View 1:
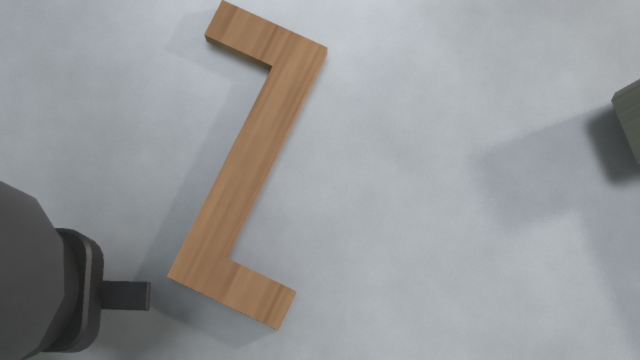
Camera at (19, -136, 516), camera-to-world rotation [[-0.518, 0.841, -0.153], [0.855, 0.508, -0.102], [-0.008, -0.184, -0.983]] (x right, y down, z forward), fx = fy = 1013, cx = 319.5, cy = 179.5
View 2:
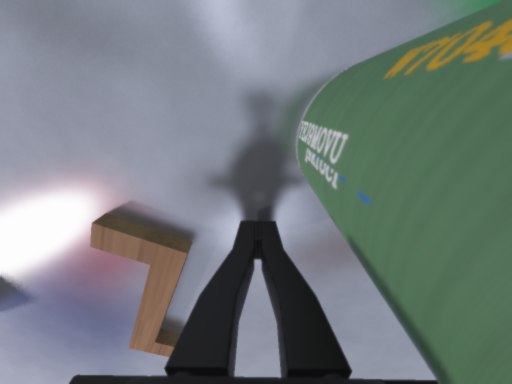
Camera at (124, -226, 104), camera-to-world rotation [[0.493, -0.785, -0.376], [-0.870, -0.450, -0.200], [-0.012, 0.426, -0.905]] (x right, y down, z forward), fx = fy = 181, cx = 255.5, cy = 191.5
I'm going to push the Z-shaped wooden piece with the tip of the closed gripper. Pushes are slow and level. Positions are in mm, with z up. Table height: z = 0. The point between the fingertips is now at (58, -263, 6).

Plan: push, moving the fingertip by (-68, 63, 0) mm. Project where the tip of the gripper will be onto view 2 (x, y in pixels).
(138, 260)

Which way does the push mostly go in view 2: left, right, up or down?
left

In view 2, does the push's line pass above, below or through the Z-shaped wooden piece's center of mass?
Above it

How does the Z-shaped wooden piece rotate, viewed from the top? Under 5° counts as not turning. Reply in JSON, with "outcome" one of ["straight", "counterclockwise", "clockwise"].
{"outcome": "counterclockwise"}
